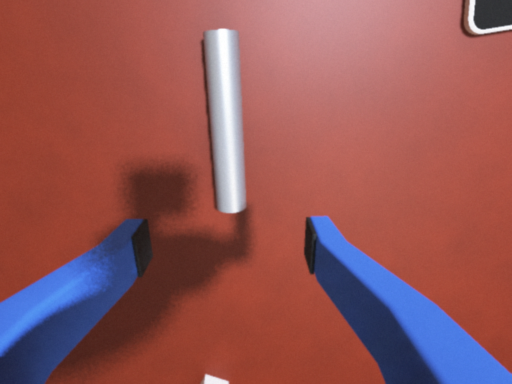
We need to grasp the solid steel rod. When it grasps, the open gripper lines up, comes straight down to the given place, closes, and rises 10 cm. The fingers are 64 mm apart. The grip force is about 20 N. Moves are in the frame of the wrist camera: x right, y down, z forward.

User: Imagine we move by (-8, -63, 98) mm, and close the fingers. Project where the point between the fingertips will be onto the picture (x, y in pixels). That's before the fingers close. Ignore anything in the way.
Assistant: (229, 131)

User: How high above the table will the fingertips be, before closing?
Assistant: 13 mm

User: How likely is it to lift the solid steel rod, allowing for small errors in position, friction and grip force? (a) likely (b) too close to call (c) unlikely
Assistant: b
